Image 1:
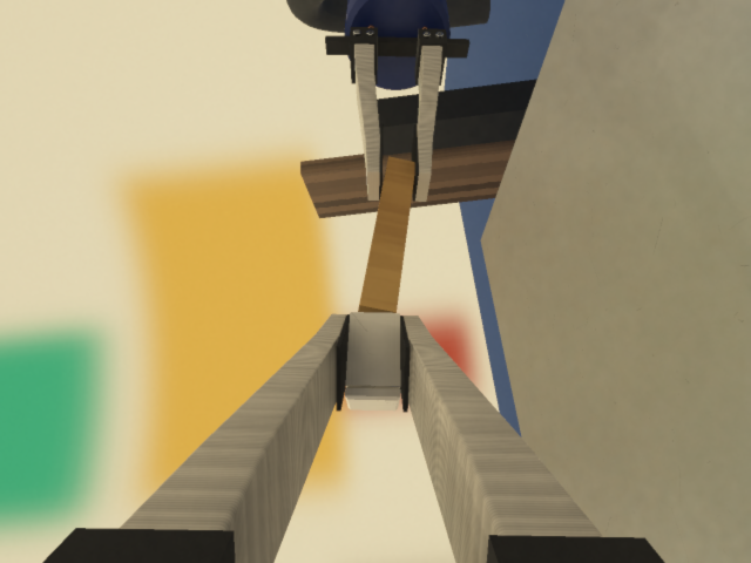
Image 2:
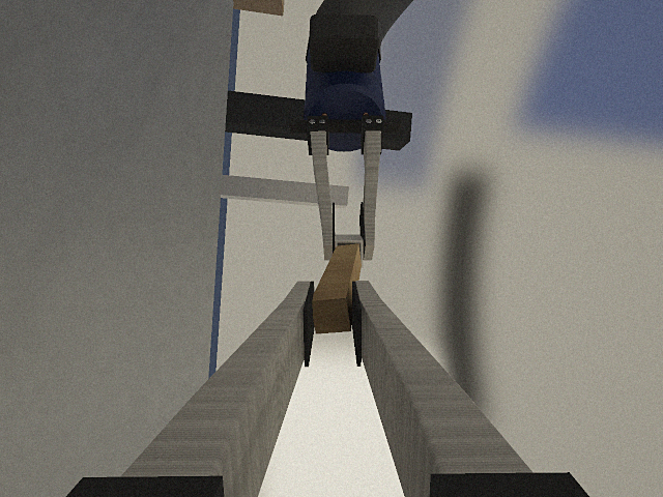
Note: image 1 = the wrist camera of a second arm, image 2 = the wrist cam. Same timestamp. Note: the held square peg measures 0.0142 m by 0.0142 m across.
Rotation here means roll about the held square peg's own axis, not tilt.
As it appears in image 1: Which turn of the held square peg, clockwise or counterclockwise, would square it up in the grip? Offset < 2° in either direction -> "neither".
counterclockwise
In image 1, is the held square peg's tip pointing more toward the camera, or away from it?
toward
